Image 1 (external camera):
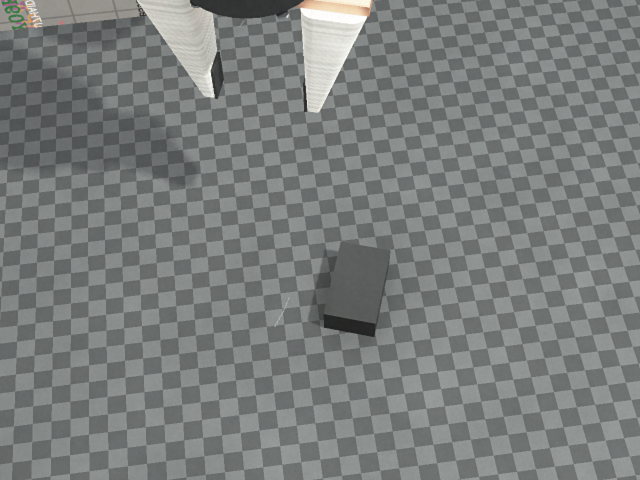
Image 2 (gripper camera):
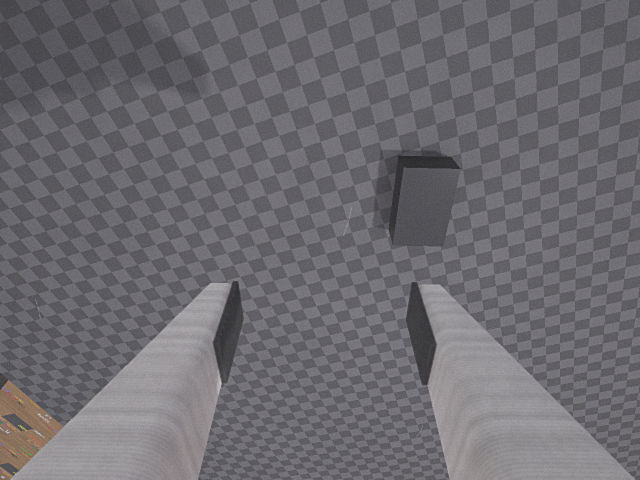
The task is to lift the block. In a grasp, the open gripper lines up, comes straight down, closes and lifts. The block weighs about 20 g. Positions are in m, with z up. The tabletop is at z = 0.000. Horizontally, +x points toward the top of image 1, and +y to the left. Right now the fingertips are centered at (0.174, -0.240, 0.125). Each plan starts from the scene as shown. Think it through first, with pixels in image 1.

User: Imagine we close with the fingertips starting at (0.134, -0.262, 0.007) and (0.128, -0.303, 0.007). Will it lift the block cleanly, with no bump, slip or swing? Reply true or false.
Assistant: Open fingertips: (316, 289) and (389, 299)
Their height above the table: 0.007 m
Way in: clear.
The fingers overlap it by 0.010 m from their tips.
Width at the pads: 0.028 m
Once gripped, the pads press on it head-on.
Weight: about 20 g
Center of mass: (357, 288), 0.003 m horizontally from the middle of where it's gripped
The pads can hold that.
Answer: true

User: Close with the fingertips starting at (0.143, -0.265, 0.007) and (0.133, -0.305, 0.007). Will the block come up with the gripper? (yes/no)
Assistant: Open fingertips: (321, 275) and (393, 291)
Their height above the table: 0.007 m
Way in: clear.
The fingers overlap it by 0.010 m from their tips.
Width at the pads: 0.028 m
Once gripped, the pads press on it head-on.
Weight: about 20 g
Center of mass: (357, 288), 0.004 m horizontally from the middle of where it's gripped
The pads can hold that.
Answer: yes
